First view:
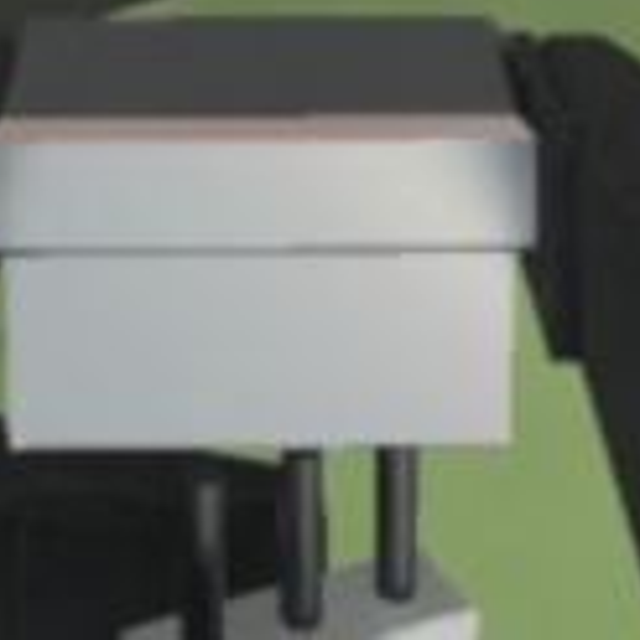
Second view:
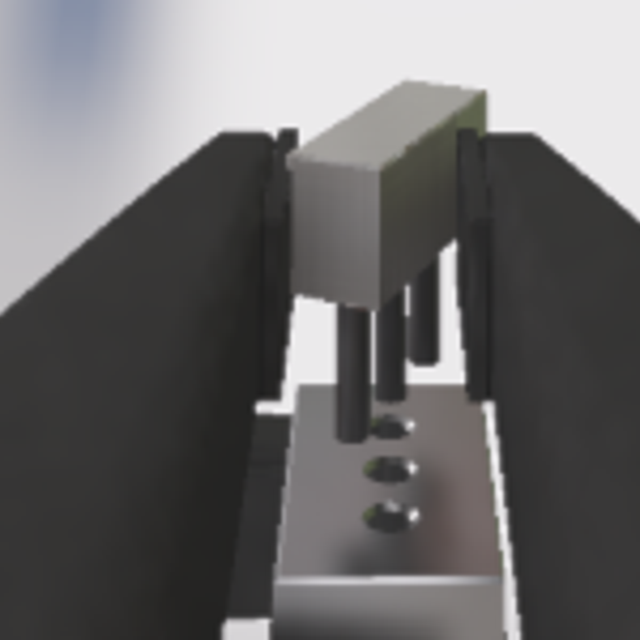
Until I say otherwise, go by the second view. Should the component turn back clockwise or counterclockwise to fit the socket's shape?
counterclockwise
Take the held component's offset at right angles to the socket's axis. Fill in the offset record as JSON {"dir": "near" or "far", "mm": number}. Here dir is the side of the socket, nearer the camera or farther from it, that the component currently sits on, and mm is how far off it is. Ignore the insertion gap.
{"dir": "far", "mm": 3.0}
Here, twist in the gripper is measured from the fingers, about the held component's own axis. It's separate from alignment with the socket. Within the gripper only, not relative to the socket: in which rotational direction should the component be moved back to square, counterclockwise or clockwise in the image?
Counterclockwise
